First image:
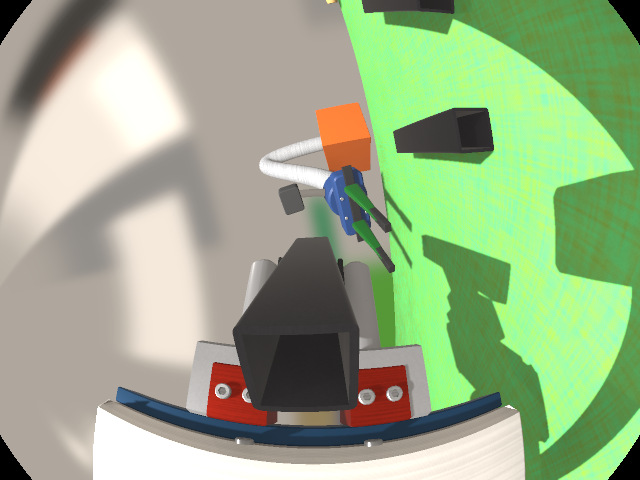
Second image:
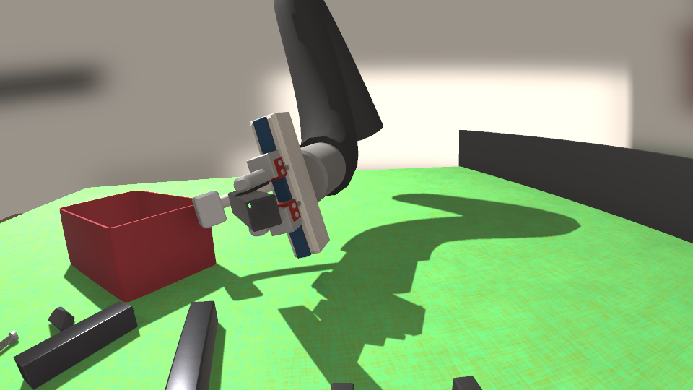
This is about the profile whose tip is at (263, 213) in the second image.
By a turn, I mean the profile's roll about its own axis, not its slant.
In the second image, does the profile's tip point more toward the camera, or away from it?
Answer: toward

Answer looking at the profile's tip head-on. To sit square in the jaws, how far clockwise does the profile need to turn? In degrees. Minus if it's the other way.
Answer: -4.8

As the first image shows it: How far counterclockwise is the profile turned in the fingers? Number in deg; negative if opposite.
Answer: 4.8

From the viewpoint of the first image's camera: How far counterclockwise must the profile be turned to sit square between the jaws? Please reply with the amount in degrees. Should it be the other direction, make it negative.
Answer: -4.8
